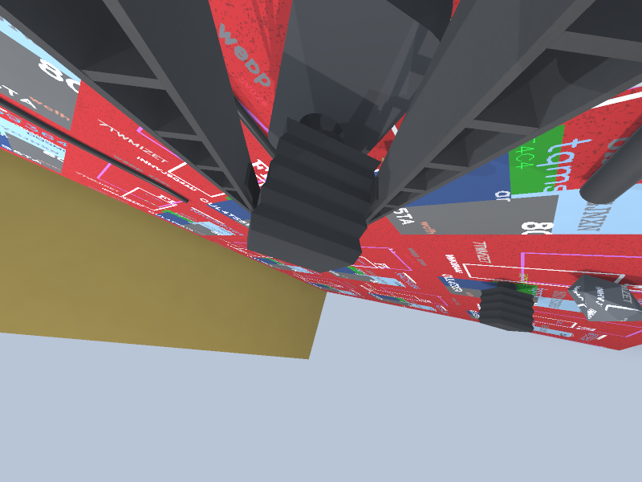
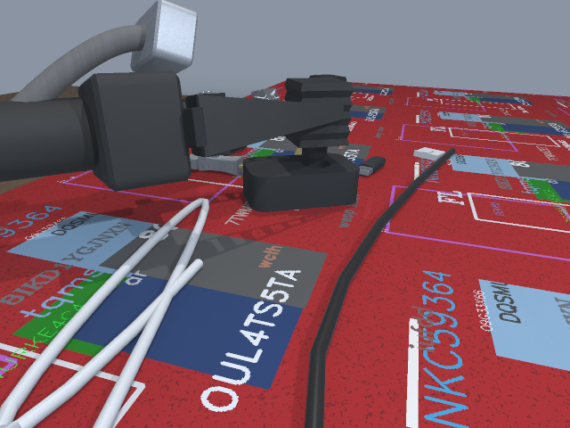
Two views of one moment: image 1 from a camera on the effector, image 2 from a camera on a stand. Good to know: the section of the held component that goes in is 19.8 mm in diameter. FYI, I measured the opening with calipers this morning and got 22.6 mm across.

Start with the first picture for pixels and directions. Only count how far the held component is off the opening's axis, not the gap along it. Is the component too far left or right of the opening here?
right
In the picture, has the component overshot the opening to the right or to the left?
It has overshot to the right.
